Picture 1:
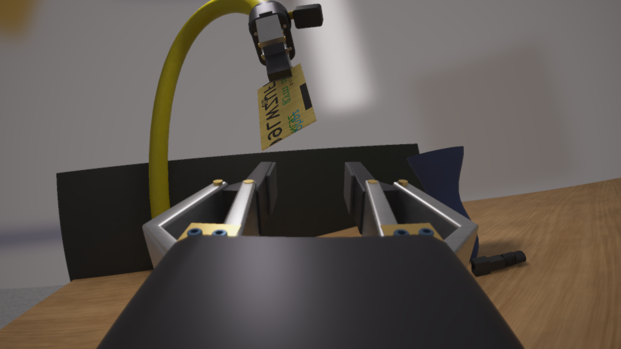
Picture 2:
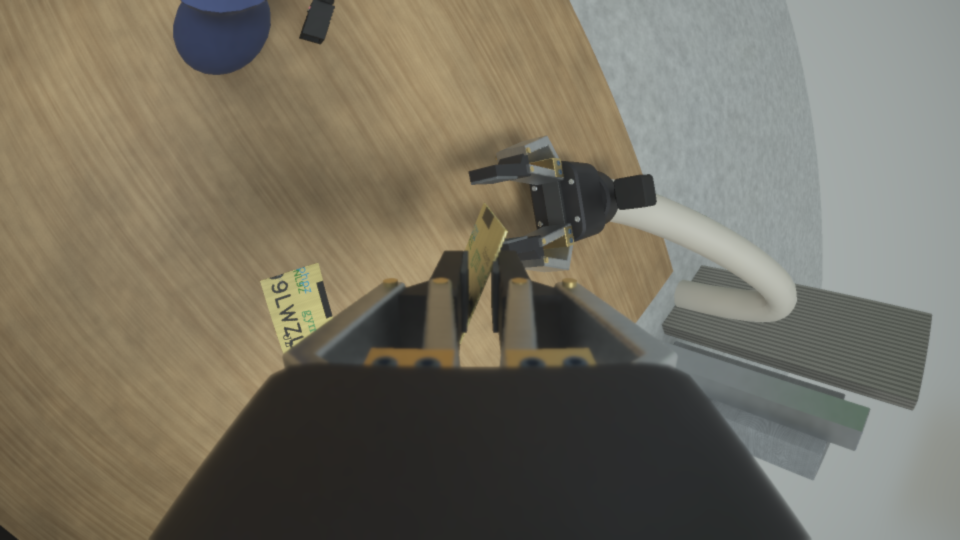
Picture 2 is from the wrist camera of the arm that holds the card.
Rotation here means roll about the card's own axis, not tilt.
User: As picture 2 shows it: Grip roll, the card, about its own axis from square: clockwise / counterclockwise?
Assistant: Clockwise
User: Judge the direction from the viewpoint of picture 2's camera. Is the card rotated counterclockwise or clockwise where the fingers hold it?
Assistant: Clockwise
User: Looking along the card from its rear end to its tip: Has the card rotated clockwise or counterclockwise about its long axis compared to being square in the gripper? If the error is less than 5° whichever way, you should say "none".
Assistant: Clockwise
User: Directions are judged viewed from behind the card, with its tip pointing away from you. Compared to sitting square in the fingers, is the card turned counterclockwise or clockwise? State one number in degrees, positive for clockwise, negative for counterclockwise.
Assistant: 22
